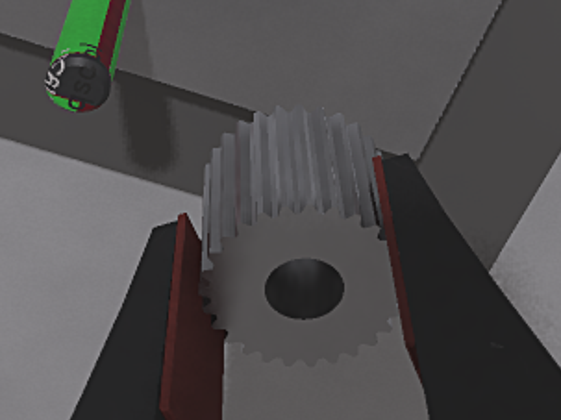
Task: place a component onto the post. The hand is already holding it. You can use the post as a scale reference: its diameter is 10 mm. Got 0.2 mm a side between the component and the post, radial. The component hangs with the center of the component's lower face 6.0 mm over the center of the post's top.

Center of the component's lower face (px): x=294, y=181
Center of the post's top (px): x=77, y=88
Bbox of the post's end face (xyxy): [50, 65, 103, 111]
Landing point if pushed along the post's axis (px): x=293, y=156

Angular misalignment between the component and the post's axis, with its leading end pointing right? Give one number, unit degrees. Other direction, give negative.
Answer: -0.9

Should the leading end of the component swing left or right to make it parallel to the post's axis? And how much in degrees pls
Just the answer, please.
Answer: 0.9° right

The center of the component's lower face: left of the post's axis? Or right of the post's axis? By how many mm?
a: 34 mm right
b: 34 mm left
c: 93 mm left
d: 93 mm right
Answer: a

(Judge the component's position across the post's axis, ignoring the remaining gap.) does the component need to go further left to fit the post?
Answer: yes

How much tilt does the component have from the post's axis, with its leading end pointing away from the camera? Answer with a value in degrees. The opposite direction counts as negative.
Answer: 0.6

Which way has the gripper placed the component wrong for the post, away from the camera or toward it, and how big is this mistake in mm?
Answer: Away from the camera, 9 mm.

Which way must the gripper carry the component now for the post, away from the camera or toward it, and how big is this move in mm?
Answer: Toward the camera, 9 mm.
